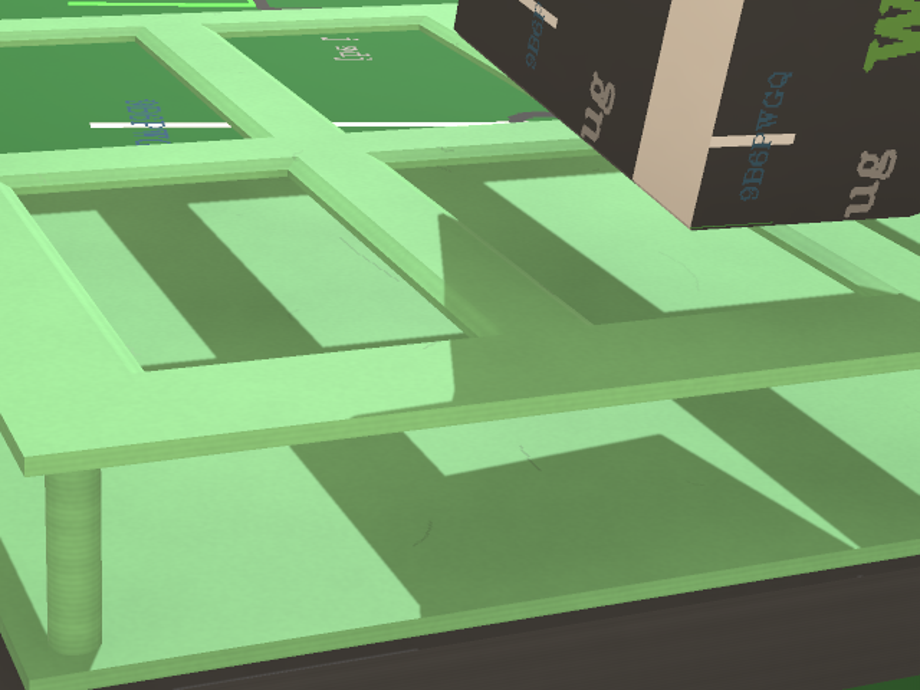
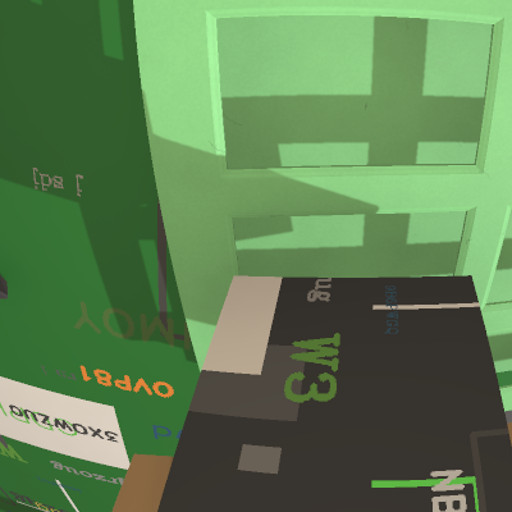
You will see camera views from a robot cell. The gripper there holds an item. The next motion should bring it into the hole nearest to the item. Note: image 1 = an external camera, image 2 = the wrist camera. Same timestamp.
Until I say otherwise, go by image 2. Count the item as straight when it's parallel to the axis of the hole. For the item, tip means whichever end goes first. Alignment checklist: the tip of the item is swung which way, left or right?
right
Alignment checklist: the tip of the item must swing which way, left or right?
left
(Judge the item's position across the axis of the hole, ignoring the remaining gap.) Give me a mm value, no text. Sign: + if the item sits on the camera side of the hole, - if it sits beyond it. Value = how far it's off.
-6.4
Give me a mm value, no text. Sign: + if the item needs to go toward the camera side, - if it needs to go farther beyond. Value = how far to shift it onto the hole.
6.4
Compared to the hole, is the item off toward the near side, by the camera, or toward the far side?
Toward the far side, 6.4 mm.
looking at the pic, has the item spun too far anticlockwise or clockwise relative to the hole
anticlockwise
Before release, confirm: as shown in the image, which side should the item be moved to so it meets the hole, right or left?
Right
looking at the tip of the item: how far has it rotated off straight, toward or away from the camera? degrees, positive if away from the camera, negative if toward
-2°
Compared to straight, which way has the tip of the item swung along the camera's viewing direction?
Toward the camera
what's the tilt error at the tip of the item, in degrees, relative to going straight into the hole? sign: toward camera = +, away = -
+2°
